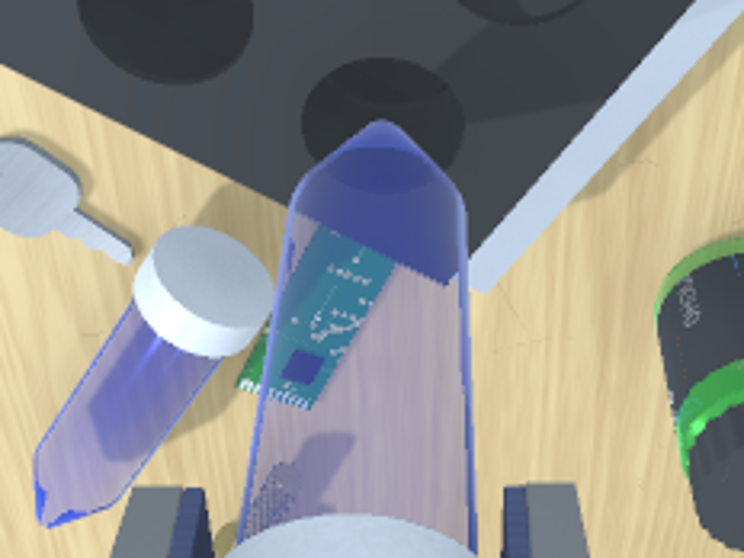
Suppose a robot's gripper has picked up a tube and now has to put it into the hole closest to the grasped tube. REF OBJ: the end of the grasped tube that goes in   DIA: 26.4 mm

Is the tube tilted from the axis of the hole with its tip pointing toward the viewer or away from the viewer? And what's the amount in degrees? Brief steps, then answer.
Tip at (382, 137)
50 mm back along its center line: (370, 337)
If it were straight, that would be at (367, 351)
The difference has a component of 13.7 px toward the viewer
At about 5.49 px/mm, that's 13.7 / 5.49 = 2.5 mm
Its back end leans asin(2.5 / 50) = 3° that way, so its tip points away from the viewer
Answer: away, 3 deg
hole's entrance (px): (383, 128)
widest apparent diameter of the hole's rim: 164 px
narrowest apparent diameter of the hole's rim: 135 px
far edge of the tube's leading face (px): (381, 154)
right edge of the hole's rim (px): (464, 134)
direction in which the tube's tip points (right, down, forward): [-0.02, -0.58, 0.81]
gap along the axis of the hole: 2.8 mm
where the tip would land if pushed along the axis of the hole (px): (383, 128)
